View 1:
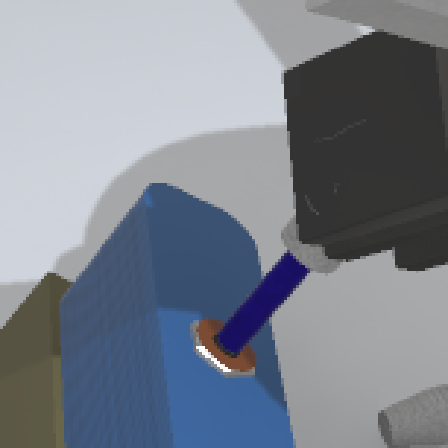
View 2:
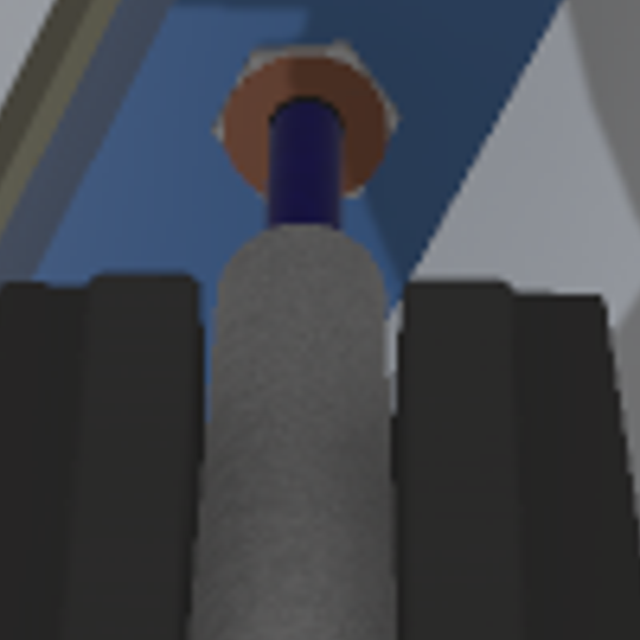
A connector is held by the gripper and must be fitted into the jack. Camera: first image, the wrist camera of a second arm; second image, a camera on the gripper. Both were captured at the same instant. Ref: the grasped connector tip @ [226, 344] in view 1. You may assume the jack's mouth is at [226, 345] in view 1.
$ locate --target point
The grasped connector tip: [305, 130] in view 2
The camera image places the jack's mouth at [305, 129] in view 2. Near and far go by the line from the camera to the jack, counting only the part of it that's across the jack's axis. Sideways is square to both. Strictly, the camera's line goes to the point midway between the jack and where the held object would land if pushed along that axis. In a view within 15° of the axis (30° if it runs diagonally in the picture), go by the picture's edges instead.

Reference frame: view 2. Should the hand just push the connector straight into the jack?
Yes. It's lined up and straight, so push it straight in.
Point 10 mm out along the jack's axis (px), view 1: [270, 293]
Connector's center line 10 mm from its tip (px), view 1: [271, 293]
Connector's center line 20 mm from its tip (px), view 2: [301, 321]
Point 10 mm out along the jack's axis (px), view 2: [303, 218]
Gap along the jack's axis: 0 mm
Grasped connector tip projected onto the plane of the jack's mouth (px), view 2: [305, 129]
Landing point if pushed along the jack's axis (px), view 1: [226, 345]
